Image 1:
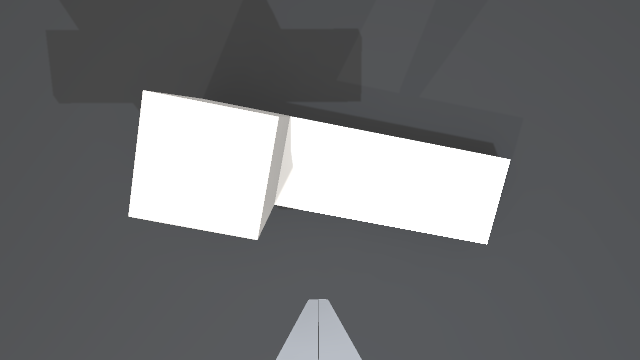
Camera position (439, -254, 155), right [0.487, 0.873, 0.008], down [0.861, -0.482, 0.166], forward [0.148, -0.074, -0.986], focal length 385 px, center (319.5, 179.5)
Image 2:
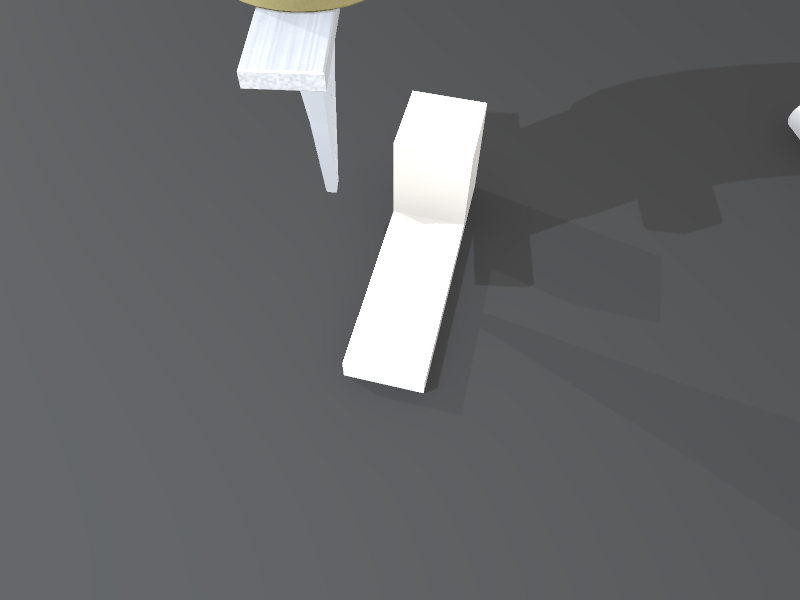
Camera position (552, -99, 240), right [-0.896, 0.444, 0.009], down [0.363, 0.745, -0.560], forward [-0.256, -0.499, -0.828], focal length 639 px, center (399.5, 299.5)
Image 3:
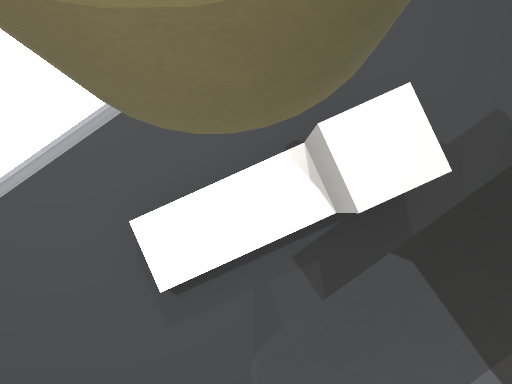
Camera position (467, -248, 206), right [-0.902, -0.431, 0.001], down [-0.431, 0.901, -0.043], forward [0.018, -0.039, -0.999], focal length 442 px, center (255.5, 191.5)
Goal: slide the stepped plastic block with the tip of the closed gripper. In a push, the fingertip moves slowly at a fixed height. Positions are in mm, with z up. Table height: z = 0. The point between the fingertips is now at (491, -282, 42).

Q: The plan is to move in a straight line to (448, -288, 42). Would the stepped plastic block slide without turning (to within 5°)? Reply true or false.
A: false

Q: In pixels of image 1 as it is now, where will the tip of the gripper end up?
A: (231, 196)

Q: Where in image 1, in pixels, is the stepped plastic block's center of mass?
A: (282, 165)

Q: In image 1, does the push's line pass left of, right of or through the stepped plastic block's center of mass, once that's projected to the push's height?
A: Left of it

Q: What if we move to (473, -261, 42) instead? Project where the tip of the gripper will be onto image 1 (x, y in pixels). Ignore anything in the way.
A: (348, 224)

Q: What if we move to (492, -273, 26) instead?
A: (342, 272)

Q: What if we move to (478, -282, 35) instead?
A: (299, 263)

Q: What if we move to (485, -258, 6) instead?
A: (363, 221)
